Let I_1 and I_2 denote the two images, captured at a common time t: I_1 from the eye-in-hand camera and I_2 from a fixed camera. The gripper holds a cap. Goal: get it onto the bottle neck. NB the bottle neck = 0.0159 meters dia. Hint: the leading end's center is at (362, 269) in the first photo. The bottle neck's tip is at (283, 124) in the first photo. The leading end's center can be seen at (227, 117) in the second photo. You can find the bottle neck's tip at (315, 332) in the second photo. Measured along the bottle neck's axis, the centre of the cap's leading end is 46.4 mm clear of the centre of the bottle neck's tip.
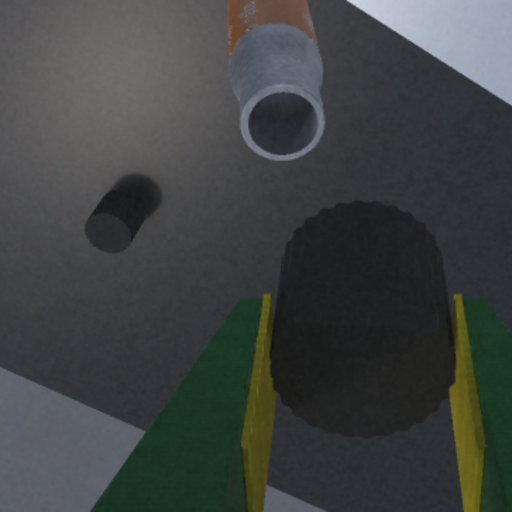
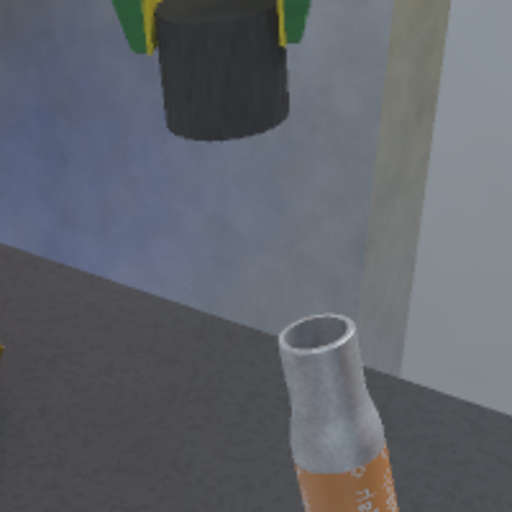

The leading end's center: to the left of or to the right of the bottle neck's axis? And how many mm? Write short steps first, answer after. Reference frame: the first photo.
Leading end at (362, 269), bottle neck at (283, 124)
Gap along the axis ≈ 46.4 mm
Pushed straight on, it lands at (329, 128)
Its miss has a component of 44.3 px right
Scale that way ≈ 5.34 px/mm
Offset = 44.3 / 5.34 = 8.3 mm
Answer: 8.3 mm right
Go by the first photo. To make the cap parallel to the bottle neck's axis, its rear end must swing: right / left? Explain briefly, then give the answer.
Leading end at (362, 269)
20 mm back along its center line: (362, 363)
If it were straight, that would be at (383, 362)
The difference has a component of 21.1 px left
At about 8.05 px/mm, that's 21.1 / 8.05 = 2.6 mm
Its rear end leans asin(2.6 / 20) = 7° that way, so its leading end points right
Answer: Right
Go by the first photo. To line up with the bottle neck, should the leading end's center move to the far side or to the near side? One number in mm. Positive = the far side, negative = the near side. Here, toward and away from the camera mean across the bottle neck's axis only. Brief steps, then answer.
The first photo: leading end at (362, 269), bottle neck at (283, 124)
The second photo: leading end at (227, 117), bottle neck at (315, 332)
Let g be the gap along the axis, d the offset away from the first photo's camera, and s the offset to the right in the first photo
s ≈ 8.3 mm
In the first photo it looks 22.2 mm out along the axis: 0.44 g + 0.9 d - 0.05 s = 22.2
In the second photo it looks 42.6 mm out along the axis: 0.89 g + 0.46 d + 0.02 s = 42.6
Solving: g = 46.4 mm, d = 2.4 mm
Answer: -2.4
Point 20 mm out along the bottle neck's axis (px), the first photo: (290, 175)
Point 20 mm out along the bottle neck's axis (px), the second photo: (297, 242)
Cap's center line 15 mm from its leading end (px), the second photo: (220, 36)
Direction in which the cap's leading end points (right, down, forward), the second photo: [0.12, 0.77, 0.62]
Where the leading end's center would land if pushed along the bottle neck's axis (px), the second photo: (275, 335)
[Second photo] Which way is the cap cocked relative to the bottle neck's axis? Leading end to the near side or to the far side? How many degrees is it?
1 degree to the far side
